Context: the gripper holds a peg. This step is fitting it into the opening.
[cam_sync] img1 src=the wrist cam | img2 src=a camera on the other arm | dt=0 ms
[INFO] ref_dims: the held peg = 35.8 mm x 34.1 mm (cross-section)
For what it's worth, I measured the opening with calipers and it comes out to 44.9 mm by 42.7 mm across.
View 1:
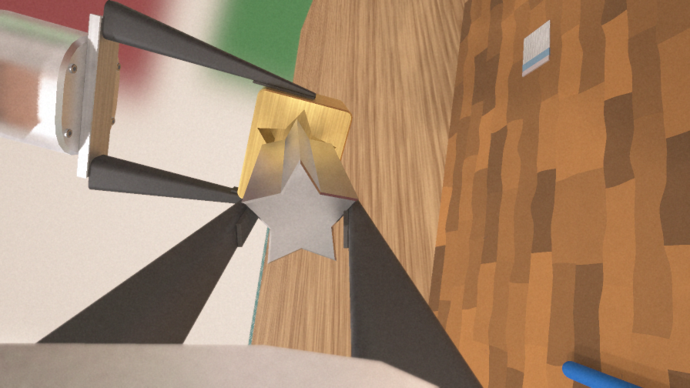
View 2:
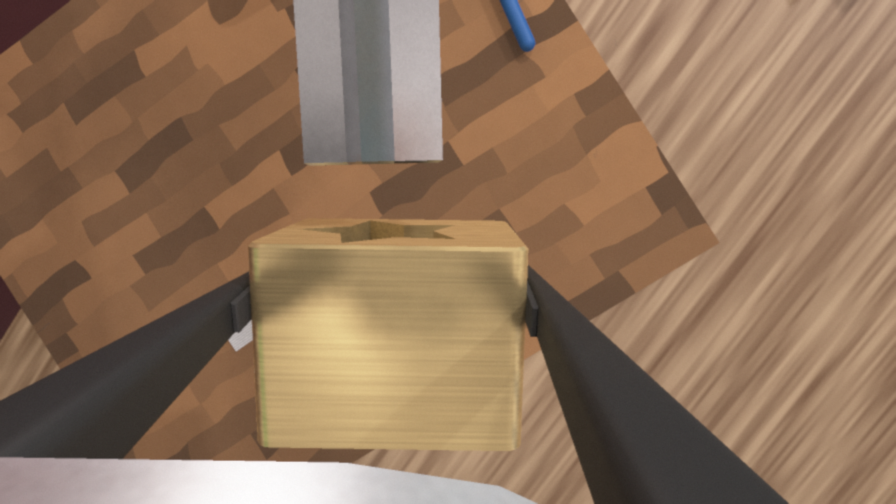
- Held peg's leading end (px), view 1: (297, 154)
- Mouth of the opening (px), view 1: (294, 150)
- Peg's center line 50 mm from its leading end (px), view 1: (299, 180)
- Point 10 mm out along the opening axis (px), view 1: (294, 154)
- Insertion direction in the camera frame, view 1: [-0.10, -0.33, 0.94]
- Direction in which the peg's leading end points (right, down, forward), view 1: [-0.12, -0.30, 0.95]
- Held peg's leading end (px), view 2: (377, 164)
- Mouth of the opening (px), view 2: (385, 230)
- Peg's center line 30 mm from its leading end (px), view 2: (372, 45)
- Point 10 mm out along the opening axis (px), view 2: (384, 193)
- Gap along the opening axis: 18 mm
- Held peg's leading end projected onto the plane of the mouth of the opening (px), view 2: (377, 229)
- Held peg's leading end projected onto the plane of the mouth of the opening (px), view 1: (297, 147)
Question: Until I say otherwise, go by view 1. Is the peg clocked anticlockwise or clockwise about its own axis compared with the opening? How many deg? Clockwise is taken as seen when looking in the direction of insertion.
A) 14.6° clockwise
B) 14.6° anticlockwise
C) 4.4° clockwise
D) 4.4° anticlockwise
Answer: B
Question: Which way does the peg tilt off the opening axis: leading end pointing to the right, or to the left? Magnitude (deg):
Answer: Left, 1.2°
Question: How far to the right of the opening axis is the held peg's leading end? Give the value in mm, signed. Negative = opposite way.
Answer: 2
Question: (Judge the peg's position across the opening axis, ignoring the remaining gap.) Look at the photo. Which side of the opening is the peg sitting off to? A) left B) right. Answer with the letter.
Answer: B
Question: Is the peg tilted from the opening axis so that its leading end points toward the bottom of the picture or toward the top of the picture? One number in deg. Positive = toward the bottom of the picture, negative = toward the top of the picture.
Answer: 1.9
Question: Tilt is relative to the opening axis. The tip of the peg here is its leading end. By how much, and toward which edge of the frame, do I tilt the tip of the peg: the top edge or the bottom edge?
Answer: 1.9° toward the top edge
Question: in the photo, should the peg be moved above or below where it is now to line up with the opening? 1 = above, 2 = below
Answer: 2
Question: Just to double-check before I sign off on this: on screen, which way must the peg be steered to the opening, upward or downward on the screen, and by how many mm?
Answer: Downward, 2 mm
